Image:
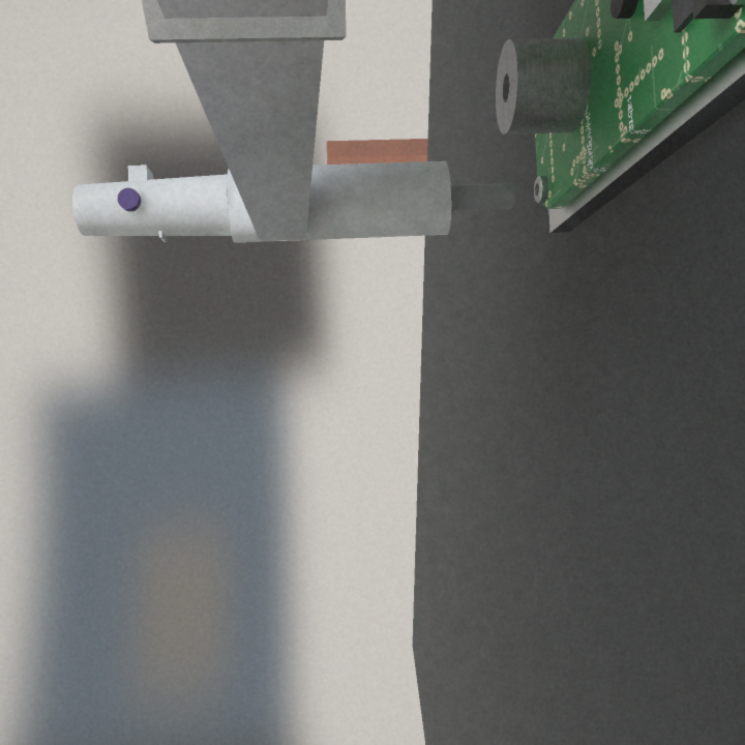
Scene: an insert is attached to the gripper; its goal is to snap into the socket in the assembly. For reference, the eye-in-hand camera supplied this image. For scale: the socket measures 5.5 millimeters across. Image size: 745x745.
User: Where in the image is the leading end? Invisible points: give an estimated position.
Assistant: (512, 195)
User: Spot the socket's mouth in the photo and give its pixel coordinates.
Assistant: (505, 88)
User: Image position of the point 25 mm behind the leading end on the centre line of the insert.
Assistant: (387, 200)
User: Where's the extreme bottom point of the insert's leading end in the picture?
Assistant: (511, 208)
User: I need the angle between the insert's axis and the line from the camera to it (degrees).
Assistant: 74°
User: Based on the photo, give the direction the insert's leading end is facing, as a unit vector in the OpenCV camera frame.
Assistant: [1.00, -0.05, 0.07]
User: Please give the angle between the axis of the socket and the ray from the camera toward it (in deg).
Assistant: 76°
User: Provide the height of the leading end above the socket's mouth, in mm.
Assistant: 1 mm
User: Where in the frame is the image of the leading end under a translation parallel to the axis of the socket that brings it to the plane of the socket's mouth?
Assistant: (516, 195)
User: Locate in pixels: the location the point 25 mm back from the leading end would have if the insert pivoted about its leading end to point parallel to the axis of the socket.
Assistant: (387, 199)
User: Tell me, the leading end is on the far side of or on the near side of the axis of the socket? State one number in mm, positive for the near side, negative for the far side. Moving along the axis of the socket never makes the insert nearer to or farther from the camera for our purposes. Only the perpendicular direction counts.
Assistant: +12
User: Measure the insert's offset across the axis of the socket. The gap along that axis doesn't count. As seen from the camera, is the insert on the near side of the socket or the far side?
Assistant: near
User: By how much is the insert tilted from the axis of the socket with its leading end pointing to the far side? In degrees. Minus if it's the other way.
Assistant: +1
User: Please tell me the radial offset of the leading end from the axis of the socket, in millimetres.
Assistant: 24 mm
